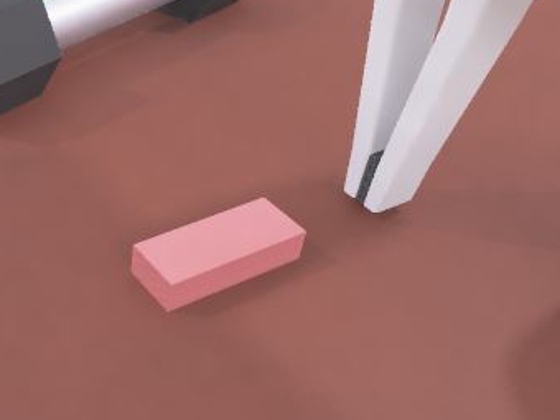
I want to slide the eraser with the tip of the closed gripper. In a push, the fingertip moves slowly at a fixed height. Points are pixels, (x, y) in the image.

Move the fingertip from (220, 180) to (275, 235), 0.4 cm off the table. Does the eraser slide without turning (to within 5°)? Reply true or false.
false
